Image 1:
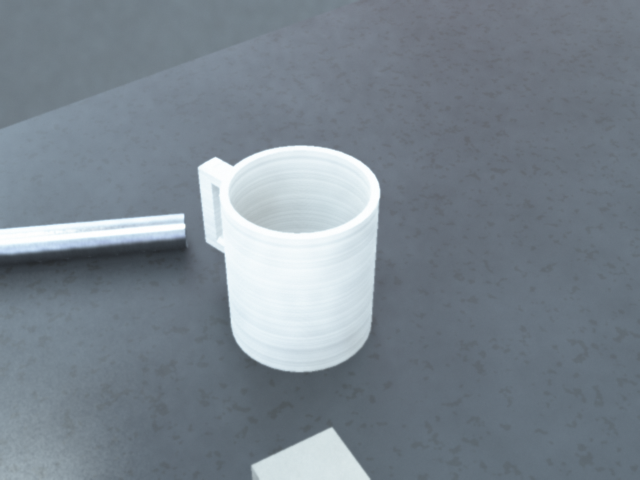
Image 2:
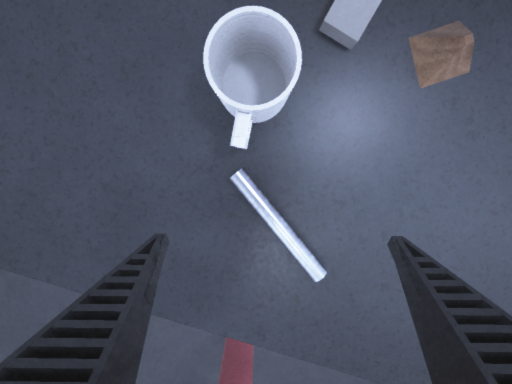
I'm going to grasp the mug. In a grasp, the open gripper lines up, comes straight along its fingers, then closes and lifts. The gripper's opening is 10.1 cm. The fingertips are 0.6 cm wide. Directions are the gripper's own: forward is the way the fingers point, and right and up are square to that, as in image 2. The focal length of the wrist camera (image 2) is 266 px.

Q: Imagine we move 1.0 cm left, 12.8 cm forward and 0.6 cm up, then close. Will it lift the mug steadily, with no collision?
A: Yes.

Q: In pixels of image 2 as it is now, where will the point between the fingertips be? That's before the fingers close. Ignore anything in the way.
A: (258, 102)
